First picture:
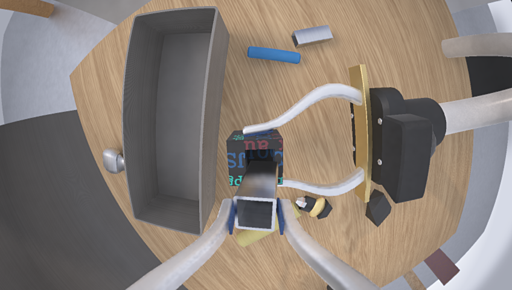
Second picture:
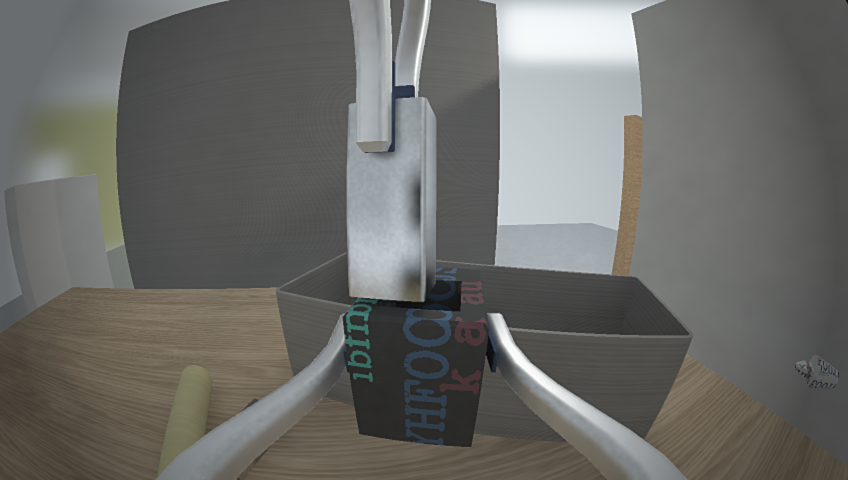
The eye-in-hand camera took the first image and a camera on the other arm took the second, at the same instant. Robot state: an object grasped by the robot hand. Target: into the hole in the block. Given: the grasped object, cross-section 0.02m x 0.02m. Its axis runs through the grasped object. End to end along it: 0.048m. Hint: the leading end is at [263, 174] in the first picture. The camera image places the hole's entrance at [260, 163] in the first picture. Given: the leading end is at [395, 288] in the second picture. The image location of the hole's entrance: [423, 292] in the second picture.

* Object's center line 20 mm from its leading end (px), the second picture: [394, 215]
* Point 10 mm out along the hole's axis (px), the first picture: [260, 168]
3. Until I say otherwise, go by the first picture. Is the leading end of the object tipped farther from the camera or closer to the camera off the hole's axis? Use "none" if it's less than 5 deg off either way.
none
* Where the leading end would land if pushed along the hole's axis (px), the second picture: [395, 294]
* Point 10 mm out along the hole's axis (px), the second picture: [424, 258]
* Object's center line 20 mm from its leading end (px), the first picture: [260, 187]
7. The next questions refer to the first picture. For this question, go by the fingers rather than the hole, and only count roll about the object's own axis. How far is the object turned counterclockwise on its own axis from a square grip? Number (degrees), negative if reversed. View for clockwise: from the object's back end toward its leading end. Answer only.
0.1
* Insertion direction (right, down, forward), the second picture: [-0.01, 0.97, 0.24]
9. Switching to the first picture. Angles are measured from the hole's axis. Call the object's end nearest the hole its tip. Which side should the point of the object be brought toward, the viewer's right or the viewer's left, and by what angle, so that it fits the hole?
The viewer's left, 7.2°
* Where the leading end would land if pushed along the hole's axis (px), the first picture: [263, 173]
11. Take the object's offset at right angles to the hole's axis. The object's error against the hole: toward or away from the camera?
Away
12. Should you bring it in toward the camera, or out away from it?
In toward the camera
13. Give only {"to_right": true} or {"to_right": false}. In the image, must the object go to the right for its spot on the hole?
{"to_right": false}
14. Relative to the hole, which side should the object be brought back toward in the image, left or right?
Left
